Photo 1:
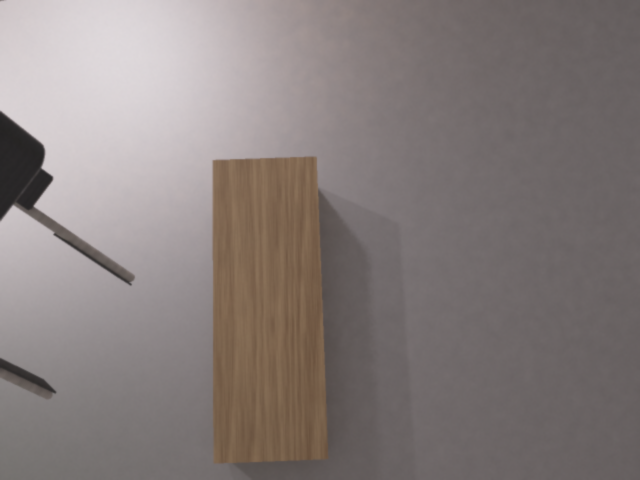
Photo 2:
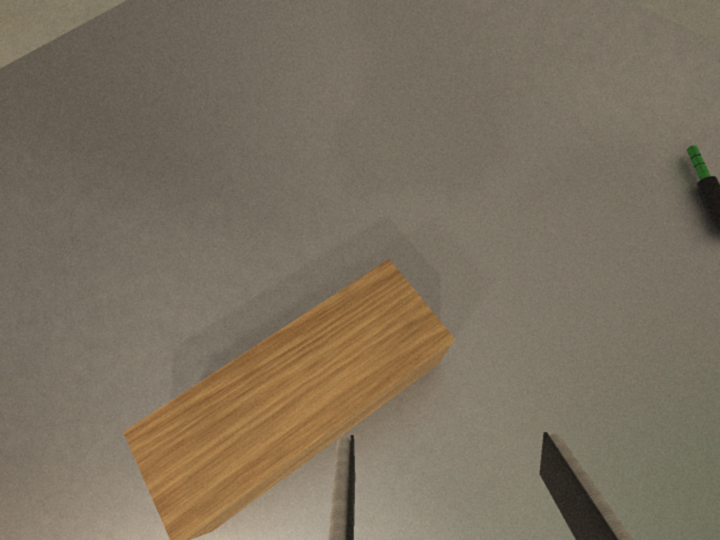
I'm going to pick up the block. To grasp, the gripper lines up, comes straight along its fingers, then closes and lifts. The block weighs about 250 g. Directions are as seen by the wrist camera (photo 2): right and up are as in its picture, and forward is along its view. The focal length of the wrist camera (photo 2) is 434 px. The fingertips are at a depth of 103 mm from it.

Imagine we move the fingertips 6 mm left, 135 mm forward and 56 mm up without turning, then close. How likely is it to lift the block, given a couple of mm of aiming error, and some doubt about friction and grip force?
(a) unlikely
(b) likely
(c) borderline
a

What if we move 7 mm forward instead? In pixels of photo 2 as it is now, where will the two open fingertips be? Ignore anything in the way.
(355, 444) and (529, 441)

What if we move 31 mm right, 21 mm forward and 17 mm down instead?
(463, 484) and (619, 482)

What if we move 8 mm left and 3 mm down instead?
(321, 466) and (507, 463)
